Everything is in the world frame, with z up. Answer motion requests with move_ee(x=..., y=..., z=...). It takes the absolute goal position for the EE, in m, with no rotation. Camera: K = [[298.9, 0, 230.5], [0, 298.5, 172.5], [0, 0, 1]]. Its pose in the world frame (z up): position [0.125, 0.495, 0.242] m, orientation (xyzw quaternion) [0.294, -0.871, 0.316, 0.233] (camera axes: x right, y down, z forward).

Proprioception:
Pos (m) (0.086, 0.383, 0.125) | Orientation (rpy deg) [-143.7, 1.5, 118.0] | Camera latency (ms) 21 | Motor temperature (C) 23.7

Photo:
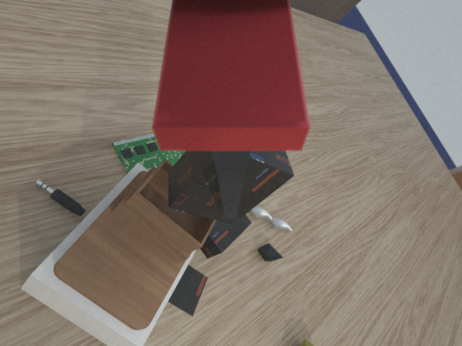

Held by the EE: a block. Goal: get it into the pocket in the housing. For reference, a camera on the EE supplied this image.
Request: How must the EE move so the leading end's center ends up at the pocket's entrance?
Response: move_ee(x=0.091, y=0.383, z=0.112)
